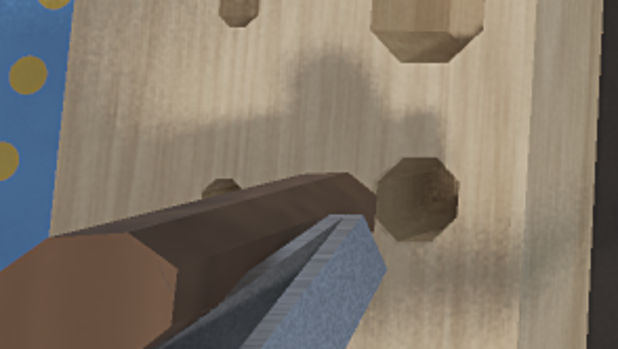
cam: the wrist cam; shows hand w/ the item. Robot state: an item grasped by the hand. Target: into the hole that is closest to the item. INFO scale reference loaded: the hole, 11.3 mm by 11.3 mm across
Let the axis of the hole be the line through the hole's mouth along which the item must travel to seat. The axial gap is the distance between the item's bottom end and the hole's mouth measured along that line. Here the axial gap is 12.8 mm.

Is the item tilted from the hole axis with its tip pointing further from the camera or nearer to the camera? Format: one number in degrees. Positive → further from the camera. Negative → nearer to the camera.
23.6
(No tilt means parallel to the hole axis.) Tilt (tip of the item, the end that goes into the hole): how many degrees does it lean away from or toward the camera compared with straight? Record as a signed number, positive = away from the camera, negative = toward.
23.6°
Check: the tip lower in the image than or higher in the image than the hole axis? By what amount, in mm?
1 mm higher
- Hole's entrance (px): x=415, y=199
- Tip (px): x=320, y=216
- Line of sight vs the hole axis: 40.7 degrees
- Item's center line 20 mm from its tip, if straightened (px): x=112, y=264
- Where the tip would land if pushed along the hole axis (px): x=411, y=196
